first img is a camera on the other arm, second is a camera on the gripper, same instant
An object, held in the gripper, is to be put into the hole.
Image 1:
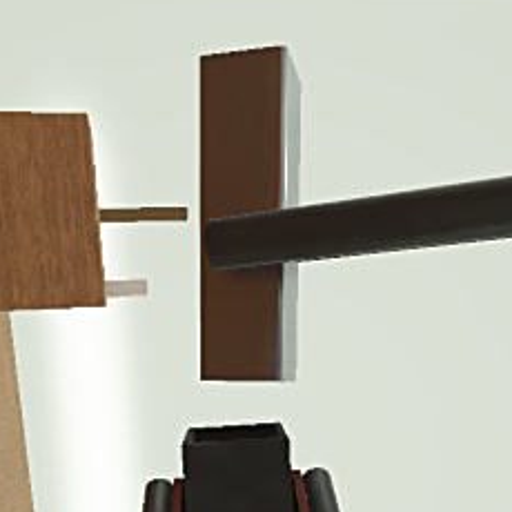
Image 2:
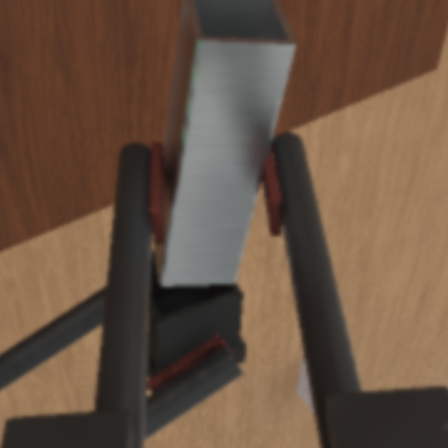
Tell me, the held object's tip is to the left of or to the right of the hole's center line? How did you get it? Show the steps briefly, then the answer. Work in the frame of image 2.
Leading end at (193, 254), hole at (182, 275)
Gap along the axis ≈ 12.3 mm
Pushed straight in, it lands at (192, 285)
Its miss has a component of 10.2 px right
Scale that way ≈ 3.66 px/mm
Offset = 10.2 / 3.66 = 2.8 mm
=> Right
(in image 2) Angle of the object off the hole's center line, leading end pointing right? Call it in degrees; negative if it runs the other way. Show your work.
Leading end at (193, 254)
50 mm back along its center line: (222, 100)
If it were straight, that would be at (195, 95)
The difference has a component of 27.3 px right
At about 4.6 px/mm, that's 27.3 / 4.6 = 5.9 mm
Its rear end leans asin(5.9 / 50) = 7° that way, so its leading end points left
=> -7
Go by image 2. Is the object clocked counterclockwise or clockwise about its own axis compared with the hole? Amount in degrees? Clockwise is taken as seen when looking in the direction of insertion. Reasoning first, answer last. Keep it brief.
Across its leading end, its midline runs from (155, 255) to (230, 253)
Matched to the hole, that would run from (157, 263) to (227, 245)
So it's rolled about 16° clockwise
=> 16° clockwise
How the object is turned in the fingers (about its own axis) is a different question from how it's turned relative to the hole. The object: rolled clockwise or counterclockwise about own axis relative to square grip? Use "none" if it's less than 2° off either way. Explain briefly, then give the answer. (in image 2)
Across its leading end, its midline runs from (155, 255) to (230, 253)
Square in the fingers, that would run from (154, 252) to (231, 256)
So it's rolled about 6° counterclockwise
=> Counterclockwise
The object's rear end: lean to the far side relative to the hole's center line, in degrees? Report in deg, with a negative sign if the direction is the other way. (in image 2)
-1
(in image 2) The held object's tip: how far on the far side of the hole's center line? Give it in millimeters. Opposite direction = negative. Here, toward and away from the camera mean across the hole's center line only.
-3.8
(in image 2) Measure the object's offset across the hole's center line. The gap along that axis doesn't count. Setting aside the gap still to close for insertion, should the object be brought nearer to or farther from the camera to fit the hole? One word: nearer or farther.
farther
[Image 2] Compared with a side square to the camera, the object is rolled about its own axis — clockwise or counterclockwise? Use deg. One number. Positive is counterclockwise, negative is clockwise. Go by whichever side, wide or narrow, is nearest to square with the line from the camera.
16
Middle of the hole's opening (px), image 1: (234, 432)
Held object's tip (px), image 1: (250, 380)
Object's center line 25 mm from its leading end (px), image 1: (250, 276)
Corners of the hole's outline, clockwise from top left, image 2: (132, 260), (202, 238), (234, 290), (161, 316)
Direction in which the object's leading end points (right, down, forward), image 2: [-0.15, 0.76, 0.63]
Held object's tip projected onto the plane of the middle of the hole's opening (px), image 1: (252, 430)
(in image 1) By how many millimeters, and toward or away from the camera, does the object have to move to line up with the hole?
1.1 mm toward the camera.
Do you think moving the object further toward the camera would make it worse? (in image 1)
No
